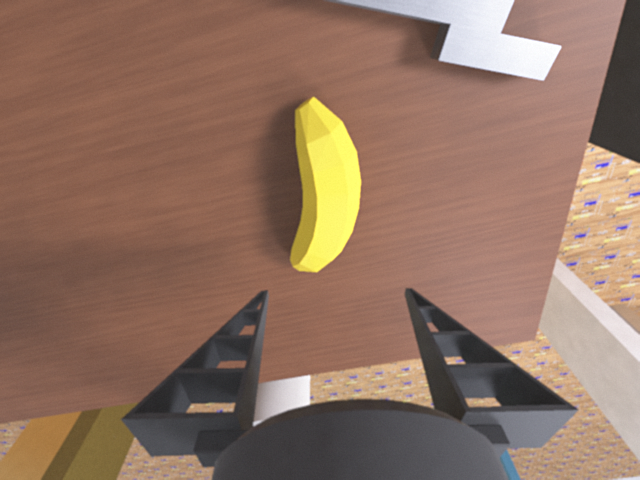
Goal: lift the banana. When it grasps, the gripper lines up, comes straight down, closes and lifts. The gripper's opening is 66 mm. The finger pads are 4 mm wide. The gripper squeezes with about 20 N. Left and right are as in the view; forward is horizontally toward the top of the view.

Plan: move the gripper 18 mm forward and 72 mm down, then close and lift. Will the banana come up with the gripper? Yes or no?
Yes
